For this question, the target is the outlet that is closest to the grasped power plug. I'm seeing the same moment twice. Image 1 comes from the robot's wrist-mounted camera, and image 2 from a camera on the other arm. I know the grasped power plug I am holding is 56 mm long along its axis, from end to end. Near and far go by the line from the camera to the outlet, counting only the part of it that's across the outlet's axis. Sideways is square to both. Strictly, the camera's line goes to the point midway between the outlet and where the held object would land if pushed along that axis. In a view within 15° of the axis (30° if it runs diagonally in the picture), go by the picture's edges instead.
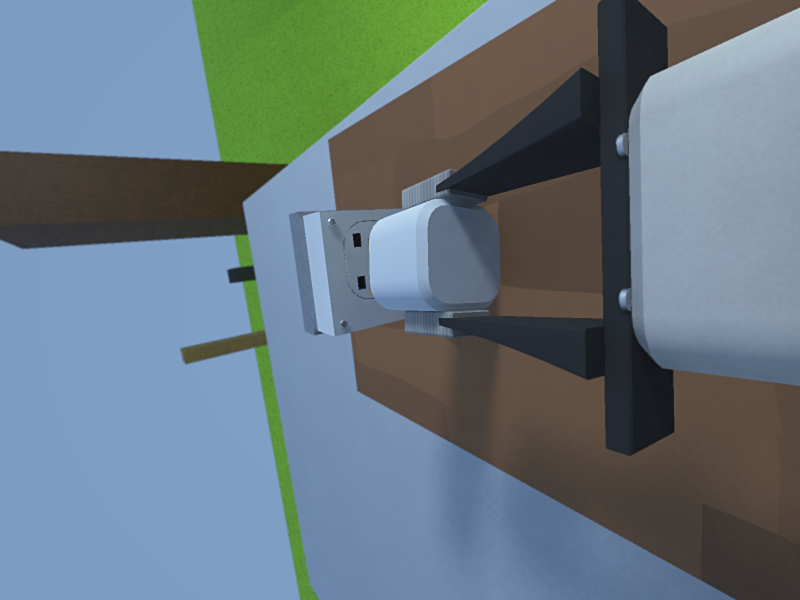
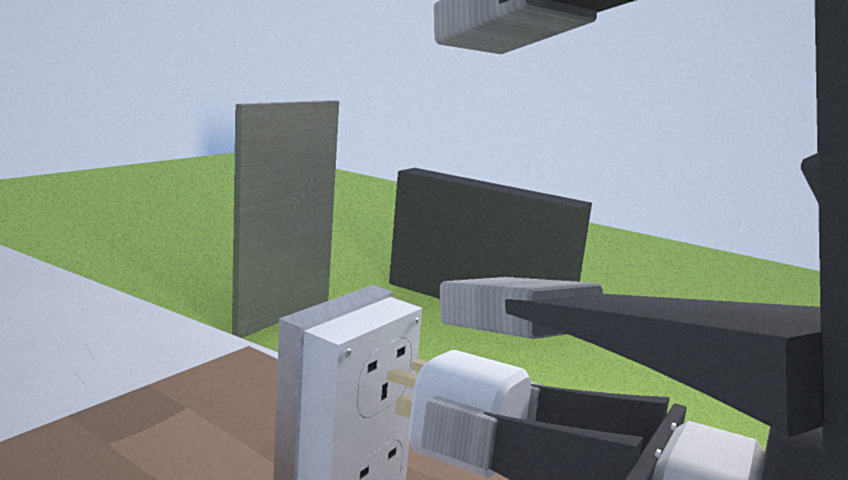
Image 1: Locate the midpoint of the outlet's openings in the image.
(374, 259)
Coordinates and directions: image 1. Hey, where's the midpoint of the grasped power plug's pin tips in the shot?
(388, 267)
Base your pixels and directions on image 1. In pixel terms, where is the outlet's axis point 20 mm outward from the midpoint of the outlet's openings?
(397, 259)
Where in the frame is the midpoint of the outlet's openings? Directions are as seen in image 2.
(385, 377)
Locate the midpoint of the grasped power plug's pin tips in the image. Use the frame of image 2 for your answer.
(400, 388)
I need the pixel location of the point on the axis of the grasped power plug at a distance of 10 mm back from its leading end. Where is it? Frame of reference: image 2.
(418, 394)
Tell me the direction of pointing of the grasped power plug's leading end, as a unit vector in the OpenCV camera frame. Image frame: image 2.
[-0.87, -0.17, 0.46]
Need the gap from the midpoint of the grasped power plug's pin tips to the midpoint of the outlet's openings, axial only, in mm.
11.7
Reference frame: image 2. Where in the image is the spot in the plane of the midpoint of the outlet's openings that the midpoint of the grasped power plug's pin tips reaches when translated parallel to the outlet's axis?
(380, 380)
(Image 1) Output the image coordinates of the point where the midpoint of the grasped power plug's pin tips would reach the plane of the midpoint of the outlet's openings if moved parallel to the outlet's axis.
(375, 267)
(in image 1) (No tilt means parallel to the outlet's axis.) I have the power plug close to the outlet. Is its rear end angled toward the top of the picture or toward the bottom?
Top
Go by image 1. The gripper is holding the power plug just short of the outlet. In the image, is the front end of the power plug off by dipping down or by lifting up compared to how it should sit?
down
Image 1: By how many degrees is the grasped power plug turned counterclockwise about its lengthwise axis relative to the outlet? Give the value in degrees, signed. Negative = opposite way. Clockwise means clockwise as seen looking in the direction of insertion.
-9
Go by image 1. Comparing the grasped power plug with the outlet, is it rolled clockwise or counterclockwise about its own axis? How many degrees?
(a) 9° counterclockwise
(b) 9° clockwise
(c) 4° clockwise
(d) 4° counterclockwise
b
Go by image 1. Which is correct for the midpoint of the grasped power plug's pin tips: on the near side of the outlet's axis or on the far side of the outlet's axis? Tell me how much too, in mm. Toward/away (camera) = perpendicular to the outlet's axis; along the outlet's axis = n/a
0.4 mm to the far side
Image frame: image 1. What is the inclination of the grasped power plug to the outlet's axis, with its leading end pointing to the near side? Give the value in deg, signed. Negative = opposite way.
-3
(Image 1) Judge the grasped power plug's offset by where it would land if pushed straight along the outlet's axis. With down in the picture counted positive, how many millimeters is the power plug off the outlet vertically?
4.1 mm
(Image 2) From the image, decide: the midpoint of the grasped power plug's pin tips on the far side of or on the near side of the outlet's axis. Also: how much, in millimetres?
3.5 mm to the near side
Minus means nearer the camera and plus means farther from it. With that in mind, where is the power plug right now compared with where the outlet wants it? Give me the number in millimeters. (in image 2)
-3.5 mm
